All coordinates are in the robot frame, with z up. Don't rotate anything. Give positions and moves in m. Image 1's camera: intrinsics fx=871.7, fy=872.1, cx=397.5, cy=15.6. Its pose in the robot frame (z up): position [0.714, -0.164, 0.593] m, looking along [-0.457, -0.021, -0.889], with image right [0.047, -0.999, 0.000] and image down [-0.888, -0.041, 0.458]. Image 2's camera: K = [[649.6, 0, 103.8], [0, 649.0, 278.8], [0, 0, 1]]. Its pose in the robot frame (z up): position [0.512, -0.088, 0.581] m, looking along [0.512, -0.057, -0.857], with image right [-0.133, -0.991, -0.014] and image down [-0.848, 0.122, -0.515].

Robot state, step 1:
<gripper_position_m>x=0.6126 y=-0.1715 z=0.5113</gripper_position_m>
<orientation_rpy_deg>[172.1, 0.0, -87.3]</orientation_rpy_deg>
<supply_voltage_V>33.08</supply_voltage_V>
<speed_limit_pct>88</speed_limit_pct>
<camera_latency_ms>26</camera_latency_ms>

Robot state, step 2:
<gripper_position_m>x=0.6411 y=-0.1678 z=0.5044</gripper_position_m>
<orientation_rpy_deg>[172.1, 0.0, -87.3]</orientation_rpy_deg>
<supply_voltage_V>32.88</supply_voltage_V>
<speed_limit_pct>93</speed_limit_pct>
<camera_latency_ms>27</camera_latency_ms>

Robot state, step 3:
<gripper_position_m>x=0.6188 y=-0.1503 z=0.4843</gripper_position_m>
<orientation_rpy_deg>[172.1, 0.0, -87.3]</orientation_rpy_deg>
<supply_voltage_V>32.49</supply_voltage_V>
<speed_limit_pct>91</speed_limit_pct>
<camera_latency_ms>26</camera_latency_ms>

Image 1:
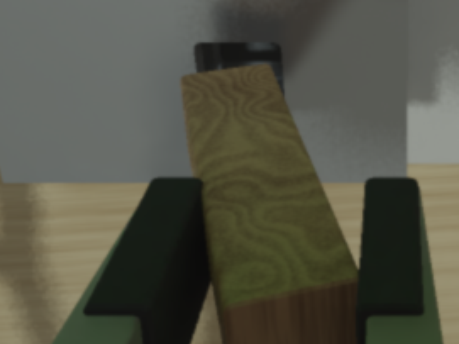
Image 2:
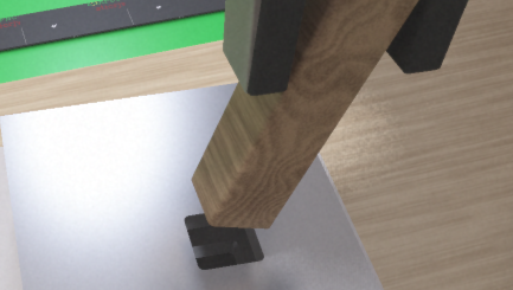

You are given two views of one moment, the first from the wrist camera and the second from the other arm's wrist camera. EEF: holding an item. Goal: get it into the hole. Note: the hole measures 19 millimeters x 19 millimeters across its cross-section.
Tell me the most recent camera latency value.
26 ms

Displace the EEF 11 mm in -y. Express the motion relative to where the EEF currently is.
x=0.0000 y=-0.0110 z=0.0000

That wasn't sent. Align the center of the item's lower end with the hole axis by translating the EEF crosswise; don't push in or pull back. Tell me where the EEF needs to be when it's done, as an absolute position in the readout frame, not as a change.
x=0.6173 y=-0.1503 z=0.4843

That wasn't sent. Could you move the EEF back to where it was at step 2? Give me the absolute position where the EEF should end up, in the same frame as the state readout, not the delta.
x=0.6411 y=-0.1678 z=0.5044
